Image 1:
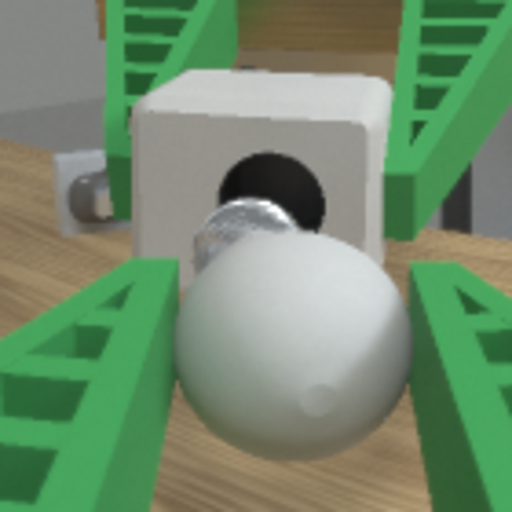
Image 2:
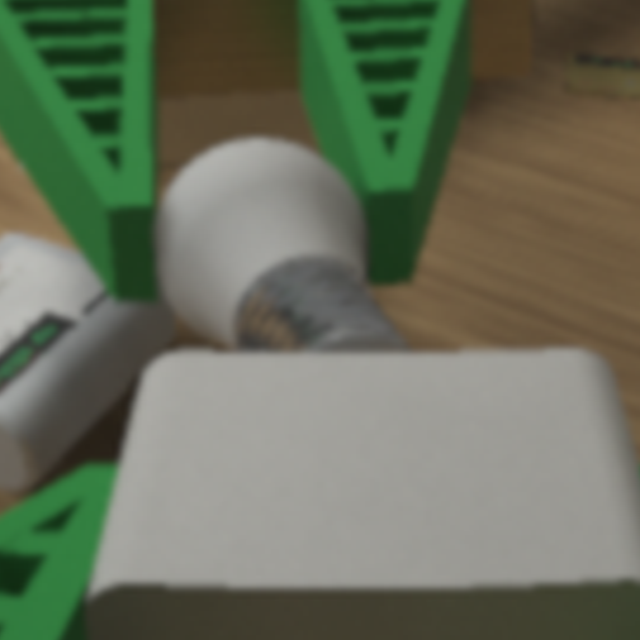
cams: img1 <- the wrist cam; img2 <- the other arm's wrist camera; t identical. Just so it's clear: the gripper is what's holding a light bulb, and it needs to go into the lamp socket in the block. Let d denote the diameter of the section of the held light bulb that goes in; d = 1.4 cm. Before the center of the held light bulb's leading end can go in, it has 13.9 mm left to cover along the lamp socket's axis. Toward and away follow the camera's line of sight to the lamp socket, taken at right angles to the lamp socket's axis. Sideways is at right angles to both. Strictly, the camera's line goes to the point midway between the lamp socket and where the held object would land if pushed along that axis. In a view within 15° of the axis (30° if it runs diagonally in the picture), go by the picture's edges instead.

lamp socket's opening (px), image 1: (270, 204)
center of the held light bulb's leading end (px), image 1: (247, 249)
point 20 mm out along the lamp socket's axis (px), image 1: (240, 252)
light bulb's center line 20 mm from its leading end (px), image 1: (276, 312)
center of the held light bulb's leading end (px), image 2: (350, 398)
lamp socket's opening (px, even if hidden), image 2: (342, 483)
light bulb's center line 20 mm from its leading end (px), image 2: (284, 287)
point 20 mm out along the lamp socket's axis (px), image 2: (346, 342)
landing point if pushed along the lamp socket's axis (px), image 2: (348, 500)
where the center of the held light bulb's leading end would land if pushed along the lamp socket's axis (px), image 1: (267, 217)
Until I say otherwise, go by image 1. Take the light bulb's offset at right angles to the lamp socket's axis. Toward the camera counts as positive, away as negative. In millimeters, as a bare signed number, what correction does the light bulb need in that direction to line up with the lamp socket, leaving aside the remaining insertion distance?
1.8
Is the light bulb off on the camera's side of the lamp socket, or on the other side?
the other side
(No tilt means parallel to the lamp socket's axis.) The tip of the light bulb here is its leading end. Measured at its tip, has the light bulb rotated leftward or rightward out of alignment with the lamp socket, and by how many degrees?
Leftward, 18°
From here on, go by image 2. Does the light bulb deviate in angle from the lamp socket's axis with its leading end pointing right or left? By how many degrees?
right, 20°
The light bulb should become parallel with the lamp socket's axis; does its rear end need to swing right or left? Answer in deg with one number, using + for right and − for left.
20
